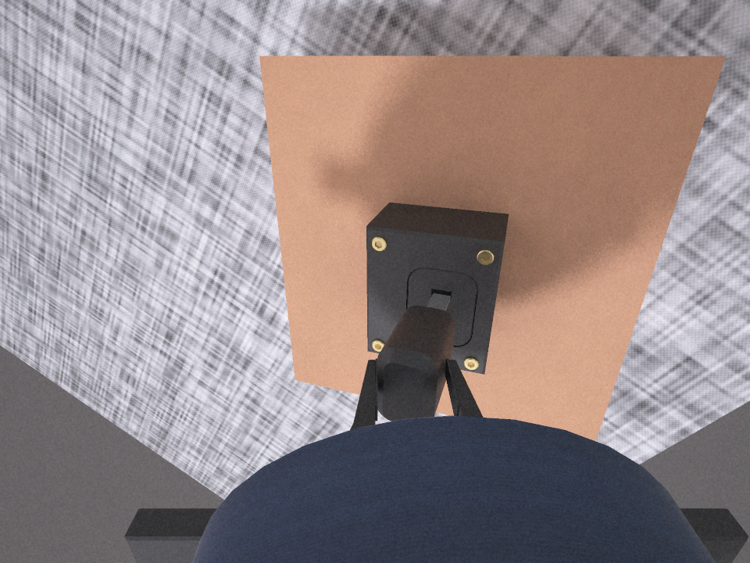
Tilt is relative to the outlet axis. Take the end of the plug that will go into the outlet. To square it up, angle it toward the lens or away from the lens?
Toward the lens
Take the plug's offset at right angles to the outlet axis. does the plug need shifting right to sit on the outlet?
no
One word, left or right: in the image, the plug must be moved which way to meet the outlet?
left
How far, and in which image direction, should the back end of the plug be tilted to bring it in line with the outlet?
2° to the right
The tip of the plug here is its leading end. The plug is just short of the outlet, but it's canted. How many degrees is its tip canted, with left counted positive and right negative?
-2°
